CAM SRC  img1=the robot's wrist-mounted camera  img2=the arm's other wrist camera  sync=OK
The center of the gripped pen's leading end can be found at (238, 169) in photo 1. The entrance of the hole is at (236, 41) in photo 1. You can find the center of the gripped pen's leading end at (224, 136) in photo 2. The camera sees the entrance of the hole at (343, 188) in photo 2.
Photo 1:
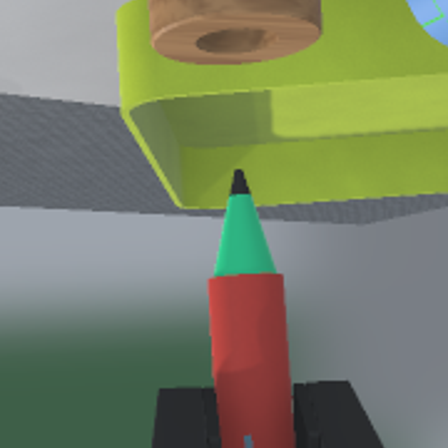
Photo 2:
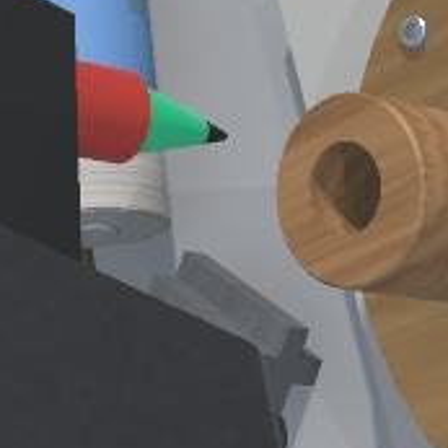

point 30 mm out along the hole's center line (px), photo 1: (251, 267)
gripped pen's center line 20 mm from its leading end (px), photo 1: (248, 318)
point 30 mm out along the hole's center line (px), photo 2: (140, 153)
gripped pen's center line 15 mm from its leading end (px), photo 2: (118, 116)
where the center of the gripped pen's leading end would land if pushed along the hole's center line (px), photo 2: (328, 155)
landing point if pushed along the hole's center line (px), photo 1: (230, 51)
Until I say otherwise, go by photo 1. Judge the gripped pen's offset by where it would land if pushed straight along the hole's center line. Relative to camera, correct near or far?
Near
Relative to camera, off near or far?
Far
